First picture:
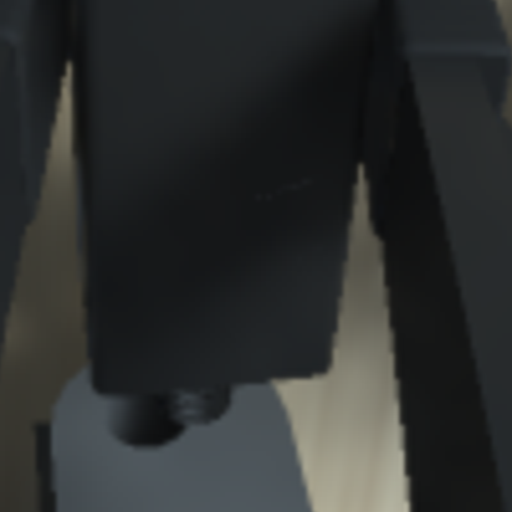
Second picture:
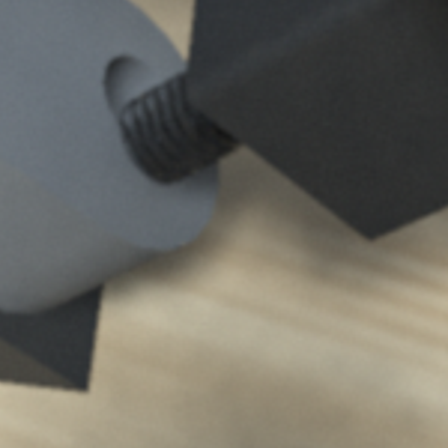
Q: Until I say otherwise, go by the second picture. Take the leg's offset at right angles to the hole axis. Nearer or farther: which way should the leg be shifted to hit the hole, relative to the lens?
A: Farther
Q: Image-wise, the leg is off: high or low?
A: Low
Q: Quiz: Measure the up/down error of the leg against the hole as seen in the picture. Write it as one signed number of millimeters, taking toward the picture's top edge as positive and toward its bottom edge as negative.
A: -3.3 mm
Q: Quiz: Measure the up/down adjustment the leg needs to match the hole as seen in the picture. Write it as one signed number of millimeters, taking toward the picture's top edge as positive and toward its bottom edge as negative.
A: +3.3 mm
